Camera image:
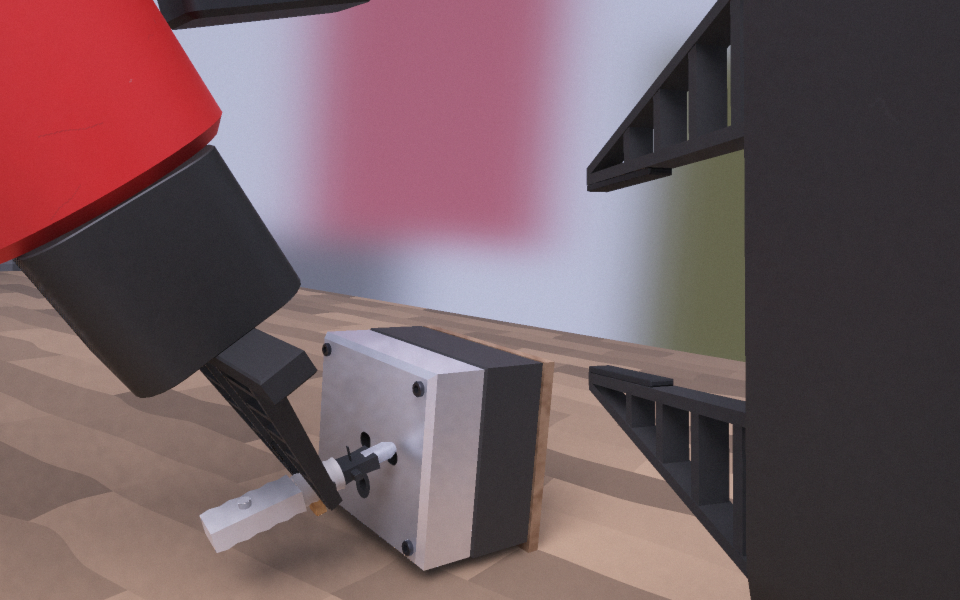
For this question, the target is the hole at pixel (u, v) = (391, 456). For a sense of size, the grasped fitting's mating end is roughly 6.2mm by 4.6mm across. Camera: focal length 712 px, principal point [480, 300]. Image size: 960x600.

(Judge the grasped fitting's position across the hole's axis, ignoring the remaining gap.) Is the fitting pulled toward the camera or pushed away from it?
pulled

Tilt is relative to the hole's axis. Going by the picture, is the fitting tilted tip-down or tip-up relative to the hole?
tip-up

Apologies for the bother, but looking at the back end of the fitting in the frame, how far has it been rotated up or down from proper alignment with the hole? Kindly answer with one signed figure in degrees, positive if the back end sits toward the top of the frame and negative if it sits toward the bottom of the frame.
-15°

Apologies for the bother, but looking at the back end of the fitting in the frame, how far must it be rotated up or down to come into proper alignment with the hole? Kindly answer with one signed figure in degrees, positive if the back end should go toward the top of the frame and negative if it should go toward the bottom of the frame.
+15°

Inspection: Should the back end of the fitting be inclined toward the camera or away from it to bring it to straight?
The back end should be inclined 10° toward the camera.

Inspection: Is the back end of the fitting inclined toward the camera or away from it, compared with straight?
The back end is inclined 10° away from the camera.

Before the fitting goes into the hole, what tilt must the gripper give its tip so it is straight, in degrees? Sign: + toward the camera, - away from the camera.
-10°

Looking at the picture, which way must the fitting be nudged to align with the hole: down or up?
Down

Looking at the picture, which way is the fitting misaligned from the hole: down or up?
Up

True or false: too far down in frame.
False
